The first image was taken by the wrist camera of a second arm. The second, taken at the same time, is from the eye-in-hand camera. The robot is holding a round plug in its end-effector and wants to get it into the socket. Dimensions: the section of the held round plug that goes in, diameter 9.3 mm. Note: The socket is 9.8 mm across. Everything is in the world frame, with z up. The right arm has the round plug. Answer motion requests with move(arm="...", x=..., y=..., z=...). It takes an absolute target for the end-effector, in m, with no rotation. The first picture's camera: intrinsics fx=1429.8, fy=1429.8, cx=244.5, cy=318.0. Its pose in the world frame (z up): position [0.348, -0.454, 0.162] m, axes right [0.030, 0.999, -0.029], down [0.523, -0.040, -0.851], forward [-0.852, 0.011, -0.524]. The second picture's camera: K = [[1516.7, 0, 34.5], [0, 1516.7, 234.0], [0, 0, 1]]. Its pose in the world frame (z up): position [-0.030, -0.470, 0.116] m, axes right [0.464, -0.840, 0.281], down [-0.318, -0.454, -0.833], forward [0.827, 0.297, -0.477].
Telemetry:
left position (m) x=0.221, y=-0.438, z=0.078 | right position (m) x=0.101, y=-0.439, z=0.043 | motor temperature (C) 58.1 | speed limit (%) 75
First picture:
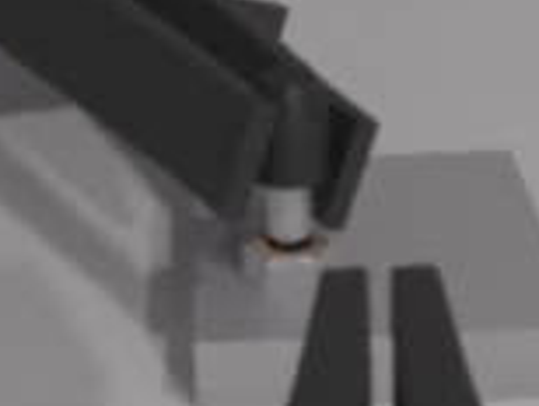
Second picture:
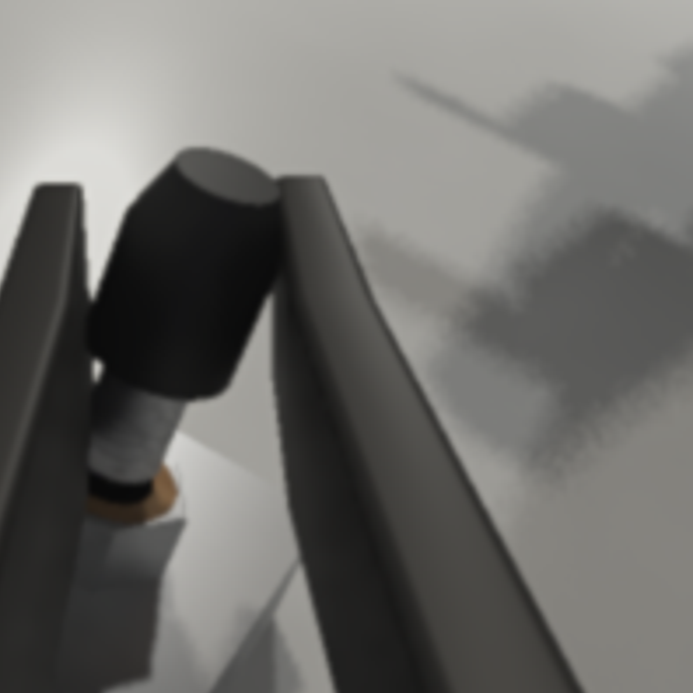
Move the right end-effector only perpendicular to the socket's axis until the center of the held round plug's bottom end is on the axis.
move(arm="right", x=0.101, y=-0.439, z=0.043)

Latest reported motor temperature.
58.1 C
